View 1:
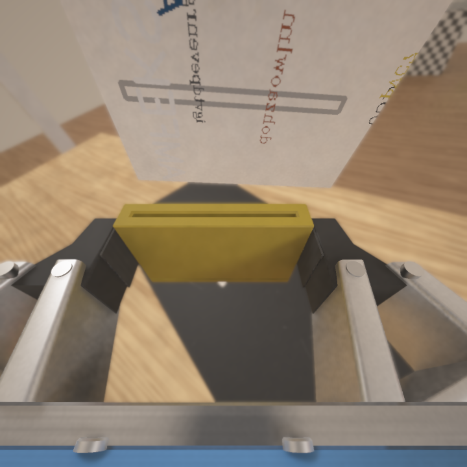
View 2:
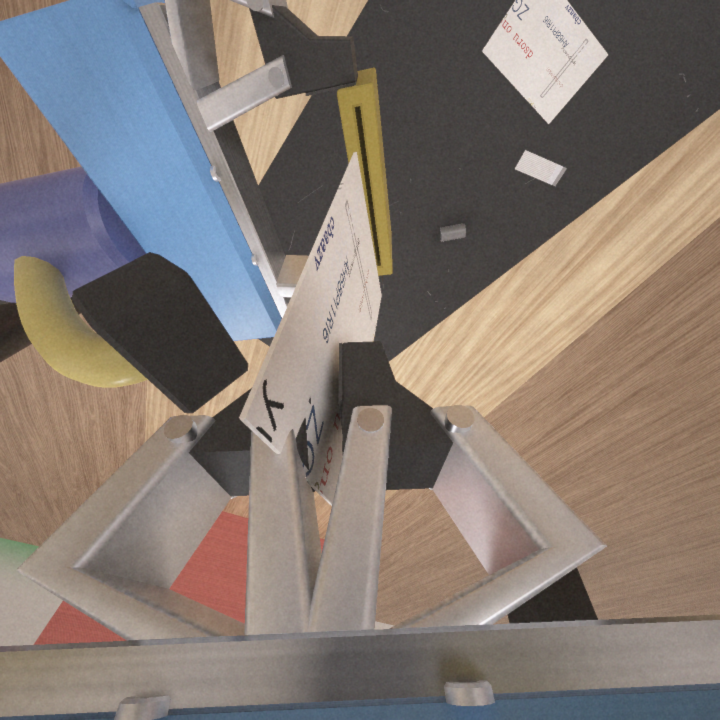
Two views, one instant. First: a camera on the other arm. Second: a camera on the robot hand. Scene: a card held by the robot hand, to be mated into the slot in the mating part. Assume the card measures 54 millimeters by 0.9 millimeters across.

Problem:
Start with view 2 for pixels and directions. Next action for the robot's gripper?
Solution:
Swing the card's rear end 6.0° right and 5.1° towards the camera, pivoting on its tip. Shift the card 0.9 mm left and 7.4 mm towards the camera. Then slide it straight in.

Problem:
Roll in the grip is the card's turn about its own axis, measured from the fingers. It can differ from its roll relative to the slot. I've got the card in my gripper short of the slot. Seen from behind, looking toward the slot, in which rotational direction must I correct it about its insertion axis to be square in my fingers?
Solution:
Clockwise

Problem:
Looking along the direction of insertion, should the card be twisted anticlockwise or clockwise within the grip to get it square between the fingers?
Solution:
clockwise
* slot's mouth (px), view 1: x=214, y=213
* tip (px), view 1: x=237, y=183
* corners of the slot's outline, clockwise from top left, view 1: x=134, y=212, x=294, y=212, x=295, y=215, x=132, y=215
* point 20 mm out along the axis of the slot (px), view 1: x=208, y=158
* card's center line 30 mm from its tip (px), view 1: x=253, y=39
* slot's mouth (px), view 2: x=370, y=201
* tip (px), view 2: x=370, y=237
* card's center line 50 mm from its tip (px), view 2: x=344, y=342
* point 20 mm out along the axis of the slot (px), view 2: x=368, y=225
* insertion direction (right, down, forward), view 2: [0.05, -0.75, 0.66]
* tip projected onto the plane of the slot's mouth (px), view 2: x=371, y=221
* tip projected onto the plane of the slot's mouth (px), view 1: x=236, y=215
